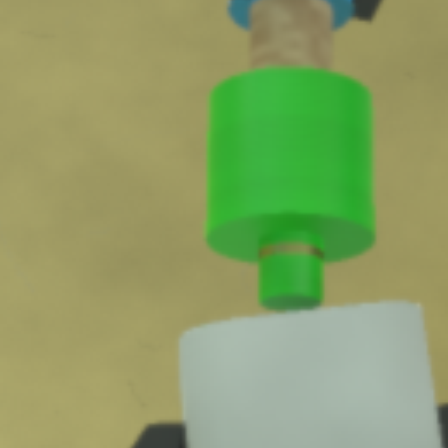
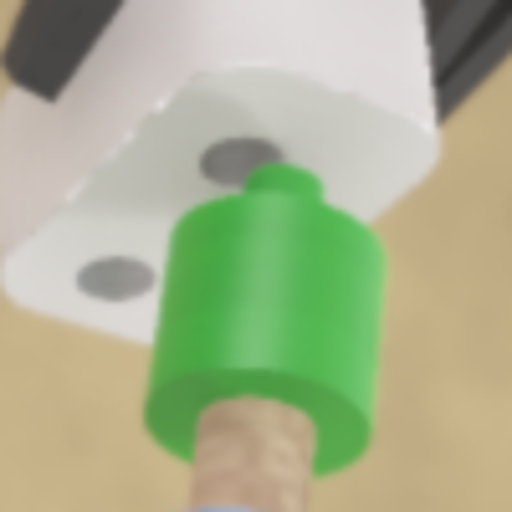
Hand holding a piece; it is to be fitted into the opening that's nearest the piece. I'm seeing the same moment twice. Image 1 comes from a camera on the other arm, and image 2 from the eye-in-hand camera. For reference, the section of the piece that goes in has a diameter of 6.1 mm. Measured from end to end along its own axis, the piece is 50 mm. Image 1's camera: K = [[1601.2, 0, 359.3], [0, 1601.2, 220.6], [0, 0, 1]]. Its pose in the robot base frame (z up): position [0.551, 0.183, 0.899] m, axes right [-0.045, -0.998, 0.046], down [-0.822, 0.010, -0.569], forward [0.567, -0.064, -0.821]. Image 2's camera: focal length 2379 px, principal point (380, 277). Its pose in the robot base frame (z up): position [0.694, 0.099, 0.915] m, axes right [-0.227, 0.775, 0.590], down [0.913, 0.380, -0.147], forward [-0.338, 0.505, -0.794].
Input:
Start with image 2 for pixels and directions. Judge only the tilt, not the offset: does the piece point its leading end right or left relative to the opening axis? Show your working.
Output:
Leading end at (285, 186)
20 mm back along its center line: (257, 420)
If it were straight, that would be at (305, 420)
The difference has a component of 47.1 px left
At about 14.39 px/mm, that's 47.1 / 14.39 = 3.3 mm
Its rear end leans asin(3.3 / 20) = 9° that way, so its leading end points right
Answer: Right
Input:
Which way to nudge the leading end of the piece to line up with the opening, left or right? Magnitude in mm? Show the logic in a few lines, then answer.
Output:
Leading end at (285, 186), opening at (242, 162)
Gap along the axis ≈ 2.4 mm
Pushed straight in, it lands at (283, 160)
Its miss has a component of 41.6 px right
Scale that way ≈ 13.42 px/mm
Offset = 41.6 / 13.42 = 3.1 mm
Answer: Left, 3.1 mm
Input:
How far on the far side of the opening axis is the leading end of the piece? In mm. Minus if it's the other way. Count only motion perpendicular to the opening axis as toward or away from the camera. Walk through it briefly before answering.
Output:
Image 2: leading end at (285, 186), opening at (242, 162)
Image 1: leading end at (290, 303), opening at (319, 328)
Let g be the gap along the axis, d the offset away from image 2's camera, and s the offset to the right in image 2
s ≈ 3.1 mm
In image 2 it looks 2.0 mm out along the axis: 0.81 g + 0.59 d - 0.01 s = 2.0
In image 1 it looks 2.7 mm out along the axis: 0.99 g - 0.12 d + 0.11 s = 2.7
Solving: g = 2.4 mm, d = 0.1 mm
Answer: 0.1
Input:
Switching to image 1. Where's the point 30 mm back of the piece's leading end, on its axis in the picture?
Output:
(290, 13)
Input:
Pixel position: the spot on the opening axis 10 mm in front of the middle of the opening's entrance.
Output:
(306, 225)
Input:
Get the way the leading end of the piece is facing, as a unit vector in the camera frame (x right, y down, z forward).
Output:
[0.01, 0.94, -0.33]
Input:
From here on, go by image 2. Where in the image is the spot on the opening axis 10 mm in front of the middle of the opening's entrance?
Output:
(250, 274)
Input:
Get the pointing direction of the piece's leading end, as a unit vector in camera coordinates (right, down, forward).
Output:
[0.07, -0.83, 0.55]
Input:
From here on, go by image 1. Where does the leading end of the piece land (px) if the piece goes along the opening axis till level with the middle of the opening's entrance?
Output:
(293, 328)
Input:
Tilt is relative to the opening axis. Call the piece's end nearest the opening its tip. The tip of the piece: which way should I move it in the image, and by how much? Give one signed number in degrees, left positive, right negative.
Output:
-7°
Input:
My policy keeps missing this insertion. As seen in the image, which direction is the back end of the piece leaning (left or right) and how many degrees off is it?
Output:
Right, 7 degrees
